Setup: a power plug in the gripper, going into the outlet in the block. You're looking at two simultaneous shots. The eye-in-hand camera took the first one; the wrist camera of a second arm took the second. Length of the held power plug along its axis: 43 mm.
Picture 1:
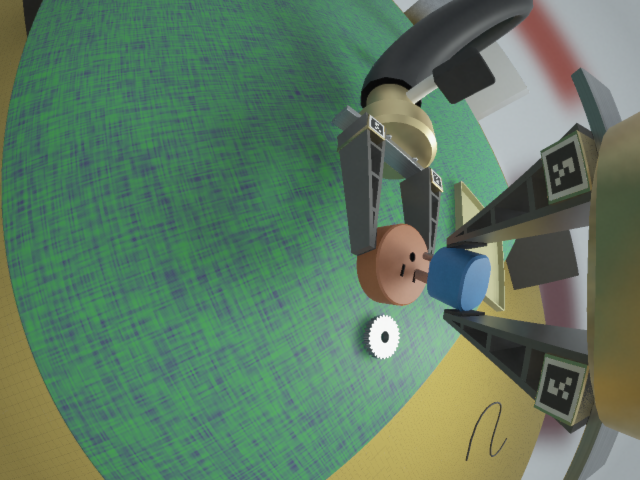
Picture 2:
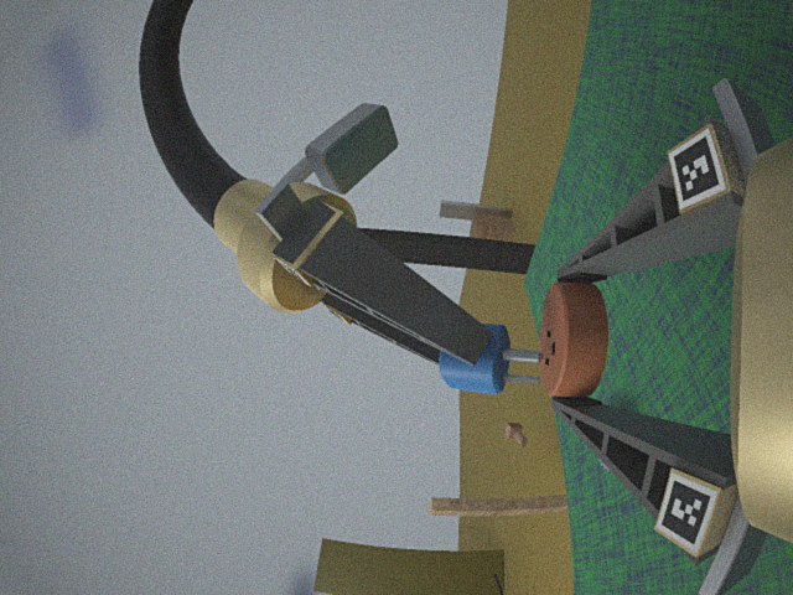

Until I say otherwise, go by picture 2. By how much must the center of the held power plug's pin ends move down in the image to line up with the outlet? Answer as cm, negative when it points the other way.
-0.67
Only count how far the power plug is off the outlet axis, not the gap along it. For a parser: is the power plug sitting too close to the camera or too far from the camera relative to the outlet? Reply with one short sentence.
It is too close to the camera.
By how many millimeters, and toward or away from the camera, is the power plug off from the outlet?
2.9 mm toward the camera.
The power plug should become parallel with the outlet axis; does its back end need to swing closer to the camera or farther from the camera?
Closer
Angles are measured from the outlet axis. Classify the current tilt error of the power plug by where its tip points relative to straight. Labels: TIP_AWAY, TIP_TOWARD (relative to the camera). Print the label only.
TIP_TOWARD
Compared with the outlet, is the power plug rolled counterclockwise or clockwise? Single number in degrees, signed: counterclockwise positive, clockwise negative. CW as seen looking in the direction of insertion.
27
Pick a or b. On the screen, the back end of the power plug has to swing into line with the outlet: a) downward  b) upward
a
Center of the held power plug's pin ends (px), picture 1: [423, 264]
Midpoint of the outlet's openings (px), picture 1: [410, 265]
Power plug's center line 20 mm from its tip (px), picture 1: [446, 273]
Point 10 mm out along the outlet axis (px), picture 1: [423, 265]
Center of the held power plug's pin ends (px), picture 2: [540, 363]
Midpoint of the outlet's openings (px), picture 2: [550, 348]
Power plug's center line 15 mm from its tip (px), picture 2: [508, 360]
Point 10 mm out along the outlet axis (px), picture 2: [529, 347]
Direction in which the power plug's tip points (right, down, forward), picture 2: [0.86, 0.03, -0.50]
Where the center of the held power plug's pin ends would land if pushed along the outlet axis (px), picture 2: [551, 363]
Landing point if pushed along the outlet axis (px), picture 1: [417, 264]
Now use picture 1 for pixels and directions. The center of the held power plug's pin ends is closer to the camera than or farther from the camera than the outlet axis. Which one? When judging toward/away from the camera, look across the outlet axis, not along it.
Farther
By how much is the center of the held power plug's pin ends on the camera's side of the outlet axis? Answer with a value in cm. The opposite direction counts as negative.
-0.73
